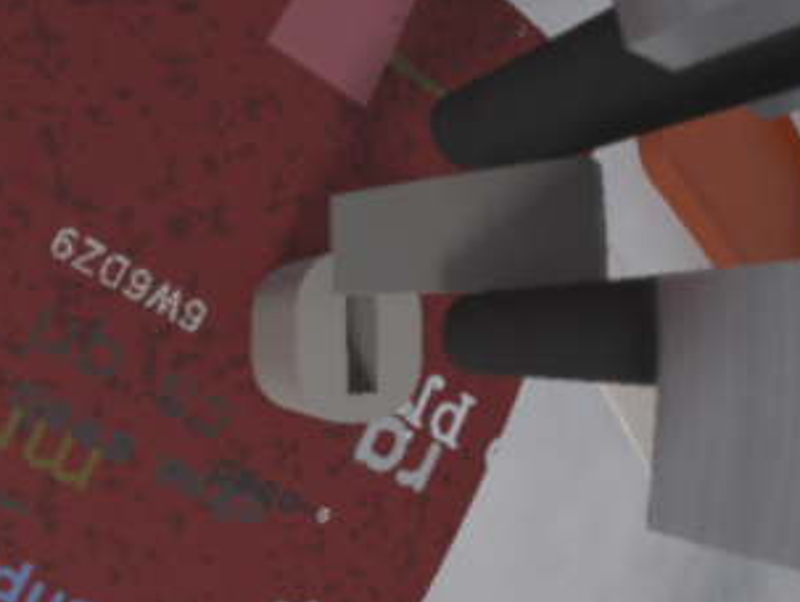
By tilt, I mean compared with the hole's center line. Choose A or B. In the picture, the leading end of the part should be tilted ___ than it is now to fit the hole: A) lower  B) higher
A
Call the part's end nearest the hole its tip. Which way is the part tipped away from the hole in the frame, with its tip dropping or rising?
rising
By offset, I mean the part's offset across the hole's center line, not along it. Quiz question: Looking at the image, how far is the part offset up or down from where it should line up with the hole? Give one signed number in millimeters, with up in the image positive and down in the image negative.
+18 mm
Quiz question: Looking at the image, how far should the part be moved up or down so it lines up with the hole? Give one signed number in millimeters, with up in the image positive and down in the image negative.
-18 mm
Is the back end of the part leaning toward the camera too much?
No
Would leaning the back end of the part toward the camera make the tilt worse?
No
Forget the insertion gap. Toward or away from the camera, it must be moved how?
Away from the camera
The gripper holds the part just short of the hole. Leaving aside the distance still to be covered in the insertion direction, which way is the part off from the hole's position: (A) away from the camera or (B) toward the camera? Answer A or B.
B
